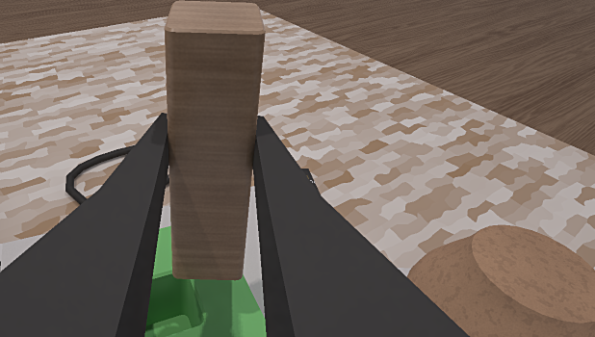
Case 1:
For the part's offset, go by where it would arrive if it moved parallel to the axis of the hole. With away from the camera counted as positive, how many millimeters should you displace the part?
-3.9 mm
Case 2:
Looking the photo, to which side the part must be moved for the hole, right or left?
Left
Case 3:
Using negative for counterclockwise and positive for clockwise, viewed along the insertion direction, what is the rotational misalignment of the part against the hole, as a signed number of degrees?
+21°
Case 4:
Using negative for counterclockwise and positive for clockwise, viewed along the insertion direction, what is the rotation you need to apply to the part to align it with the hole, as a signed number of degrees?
-21°
